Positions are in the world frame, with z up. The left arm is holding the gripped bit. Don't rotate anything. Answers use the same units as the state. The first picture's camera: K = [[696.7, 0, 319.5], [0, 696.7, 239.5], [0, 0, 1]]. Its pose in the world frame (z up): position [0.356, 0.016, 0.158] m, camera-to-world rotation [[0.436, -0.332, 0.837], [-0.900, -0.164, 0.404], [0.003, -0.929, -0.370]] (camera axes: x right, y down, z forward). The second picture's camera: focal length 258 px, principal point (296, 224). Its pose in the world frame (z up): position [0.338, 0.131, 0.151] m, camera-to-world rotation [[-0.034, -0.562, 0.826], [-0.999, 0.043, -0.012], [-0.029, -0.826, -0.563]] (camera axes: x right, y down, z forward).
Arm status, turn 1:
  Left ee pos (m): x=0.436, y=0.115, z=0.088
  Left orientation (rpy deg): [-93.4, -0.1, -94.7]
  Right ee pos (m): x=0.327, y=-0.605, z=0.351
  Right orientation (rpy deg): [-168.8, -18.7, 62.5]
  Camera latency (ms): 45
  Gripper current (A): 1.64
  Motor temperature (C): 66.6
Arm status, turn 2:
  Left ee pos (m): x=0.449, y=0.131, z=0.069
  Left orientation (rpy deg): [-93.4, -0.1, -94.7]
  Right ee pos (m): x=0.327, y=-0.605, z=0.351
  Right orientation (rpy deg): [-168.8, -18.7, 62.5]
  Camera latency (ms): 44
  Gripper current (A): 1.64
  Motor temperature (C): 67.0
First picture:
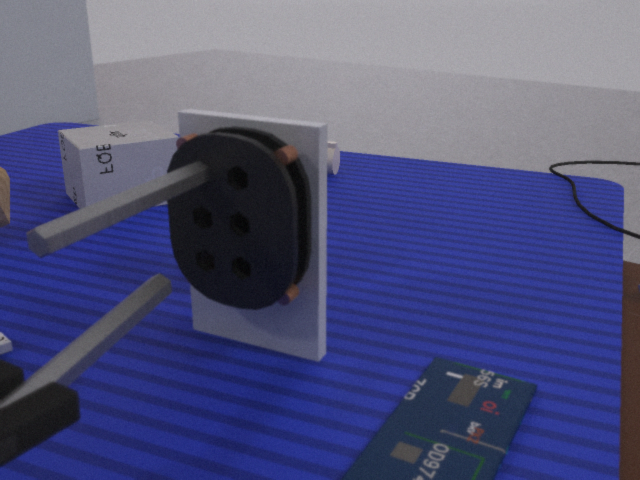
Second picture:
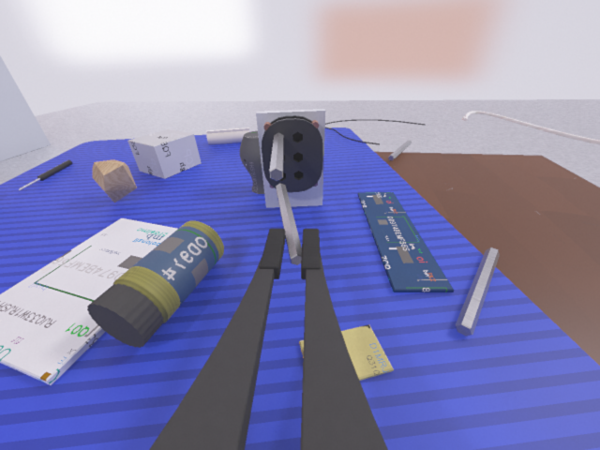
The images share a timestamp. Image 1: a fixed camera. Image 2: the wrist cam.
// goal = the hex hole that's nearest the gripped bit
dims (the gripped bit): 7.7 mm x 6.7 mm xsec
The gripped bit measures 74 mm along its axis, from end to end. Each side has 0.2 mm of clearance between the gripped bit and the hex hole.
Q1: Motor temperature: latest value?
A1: 67.0 C
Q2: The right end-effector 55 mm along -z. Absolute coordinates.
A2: x=0.327, y=-0.605, z=0.296
